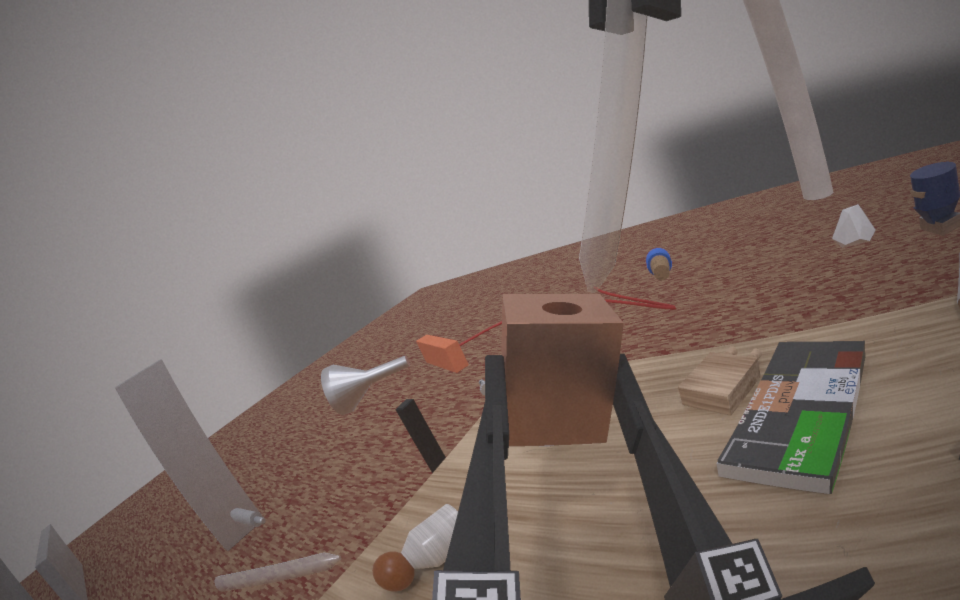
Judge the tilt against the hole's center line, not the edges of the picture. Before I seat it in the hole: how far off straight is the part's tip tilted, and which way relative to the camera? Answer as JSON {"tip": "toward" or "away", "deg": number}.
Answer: {"tip": "away", "deg": 8.1}
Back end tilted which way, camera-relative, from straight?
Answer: Toward the camera.
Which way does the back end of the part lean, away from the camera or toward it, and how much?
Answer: Toward the camera, 8.1 degrees.
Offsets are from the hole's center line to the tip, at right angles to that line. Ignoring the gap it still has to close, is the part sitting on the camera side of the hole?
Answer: Yes
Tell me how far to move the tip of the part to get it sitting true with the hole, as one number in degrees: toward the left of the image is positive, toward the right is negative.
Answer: -5.1°
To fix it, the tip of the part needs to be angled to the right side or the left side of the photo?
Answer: It needs to be angled to the right side.
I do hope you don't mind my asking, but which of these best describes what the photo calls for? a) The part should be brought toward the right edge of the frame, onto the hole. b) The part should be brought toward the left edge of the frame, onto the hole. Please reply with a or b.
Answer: b
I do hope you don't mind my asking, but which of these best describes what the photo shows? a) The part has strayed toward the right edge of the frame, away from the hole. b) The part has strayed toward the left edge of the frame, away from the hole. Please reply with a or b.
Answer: a
